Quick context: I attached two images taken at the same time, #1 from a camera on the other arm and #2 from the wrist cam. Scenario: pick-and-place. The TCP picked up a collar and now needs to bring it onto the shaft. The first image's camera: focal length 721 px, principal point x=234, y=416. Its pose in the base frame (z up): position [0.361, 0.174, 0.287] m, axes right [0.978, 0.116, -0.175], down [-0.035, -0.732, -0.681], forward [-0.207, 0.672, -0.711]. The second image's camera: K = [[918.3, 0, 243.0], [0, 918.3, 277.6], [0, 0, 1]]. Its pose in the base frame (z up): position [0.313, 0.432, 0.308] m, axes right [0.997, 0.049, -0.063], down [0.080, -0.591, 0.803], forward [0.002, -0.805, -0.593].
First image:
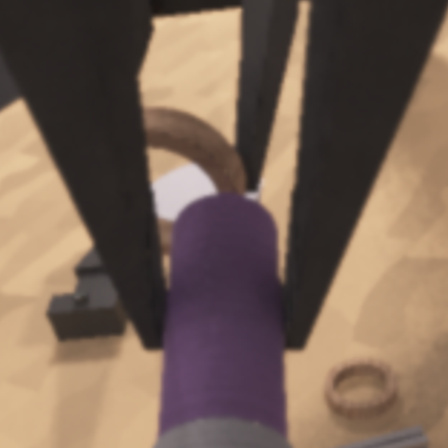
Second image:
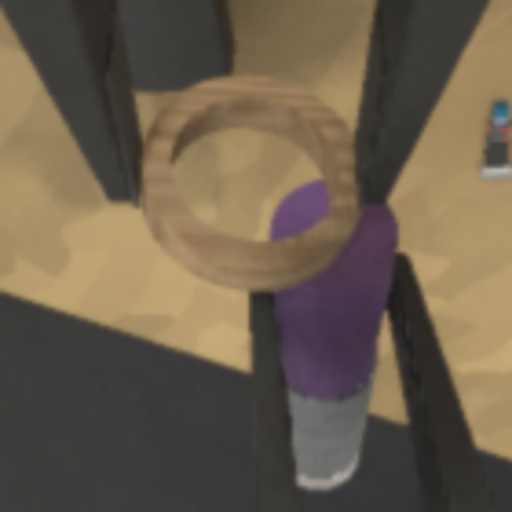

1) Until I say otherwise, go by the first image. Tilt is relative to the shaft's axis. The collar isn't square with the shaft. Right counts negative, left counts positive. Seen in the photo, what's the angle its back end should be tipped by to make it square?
11°

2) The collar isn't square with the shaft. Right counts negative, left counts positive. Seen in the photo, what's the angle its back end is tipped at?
-11°

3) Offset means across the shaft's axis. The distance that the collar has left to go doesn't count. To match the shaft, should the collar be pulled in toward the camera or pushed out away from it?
Pulled in

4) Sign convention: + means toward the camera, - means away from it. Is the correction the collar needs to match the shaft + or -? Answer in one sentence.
The correction is +.
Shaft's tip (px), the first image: x=225, y=236
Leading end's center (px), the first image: x=161, y=199
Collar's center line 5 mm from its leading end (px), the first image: x=167, y=185
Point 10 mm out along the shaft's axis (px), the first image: x=225, y=205
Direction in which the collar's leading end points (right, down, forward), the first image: [-0.19, 0.82, -0.54]
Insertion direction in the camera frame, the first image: [0.00, 0.83, -0.56]
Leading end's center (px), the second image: x=248, y=194
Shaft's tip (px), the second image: x=333, y=232
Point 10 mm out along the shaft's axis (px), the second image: x=336, y=202
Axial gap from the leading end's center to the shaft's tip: 13.8 mm
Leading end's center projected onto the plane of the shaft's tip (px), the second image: x=252, y=236
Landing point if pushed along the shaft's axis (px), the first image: x=158, y=241
